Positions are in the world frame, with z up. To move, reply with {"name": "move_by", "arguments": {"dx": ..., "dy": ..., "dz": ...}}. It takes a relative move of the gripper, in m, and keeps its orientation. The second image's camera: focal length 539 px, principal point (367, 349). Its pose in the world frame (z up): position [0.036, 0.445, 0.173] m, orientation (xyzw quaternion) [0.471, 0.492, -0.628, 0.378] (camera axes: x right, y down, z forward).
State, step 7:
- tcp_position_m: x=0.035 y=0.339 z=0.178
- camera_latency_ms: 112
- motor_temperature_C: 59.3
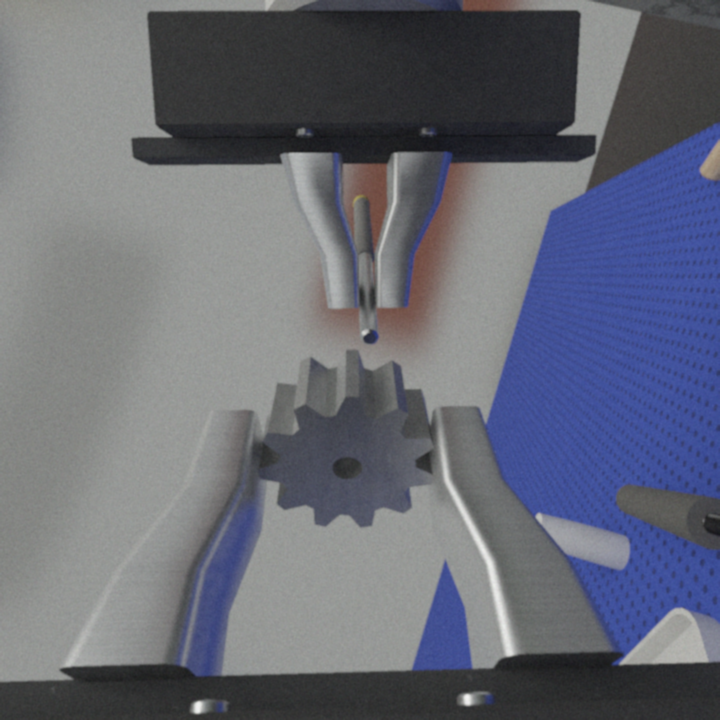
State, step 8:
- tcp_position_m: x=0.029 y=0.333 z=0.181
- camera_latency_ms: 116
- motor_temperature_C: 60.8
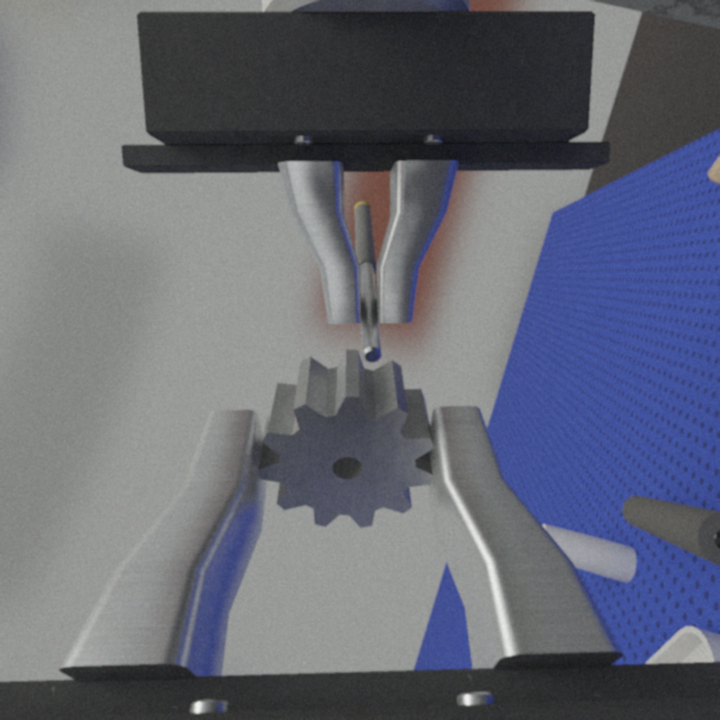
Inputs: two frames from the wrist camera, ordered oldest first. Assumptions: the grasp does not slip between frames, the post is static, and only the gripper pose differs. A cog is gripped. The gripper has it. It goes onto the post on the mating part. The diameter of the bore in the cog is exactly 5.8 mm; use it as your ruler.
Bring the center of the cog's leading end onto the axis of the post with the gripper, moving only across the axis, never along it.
{"name": "move_by", "arguments": {"dx": 0.000, "dy": -0.002, "dz": -0.007}}

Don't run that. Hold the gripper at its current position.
{"name": "move_by", "arguments": {"dx": 0.000, "dy": 0.000, "dz": 0.000}}

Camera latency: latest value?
116 ms
